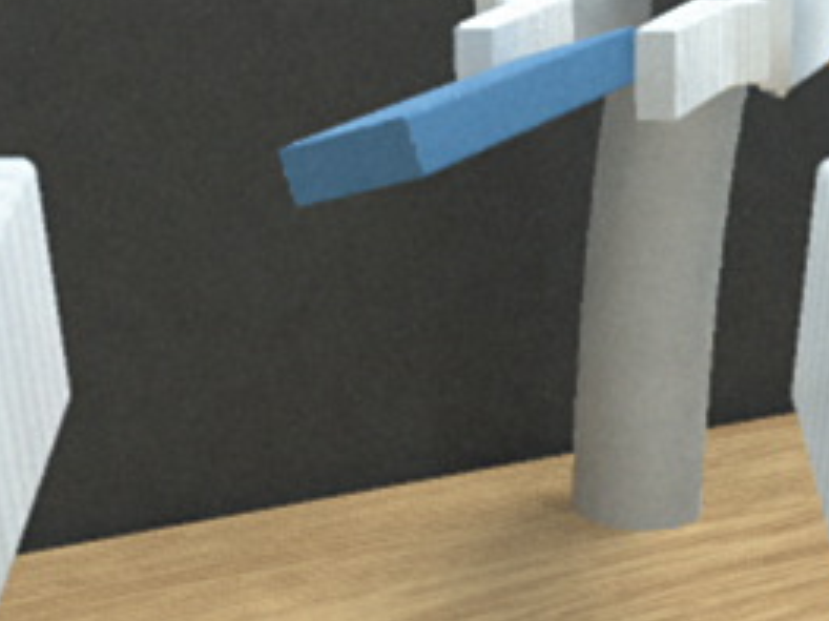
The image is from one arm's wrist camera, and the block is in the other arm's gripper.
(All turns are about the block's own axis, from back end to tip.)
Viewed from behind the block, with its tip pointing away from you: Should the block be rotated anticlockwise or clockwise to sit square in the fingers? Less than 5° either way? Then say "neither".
Anticlockwise

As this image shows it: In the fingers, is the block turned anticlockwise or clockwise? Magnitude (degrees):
Anticlockwise, 17.0°
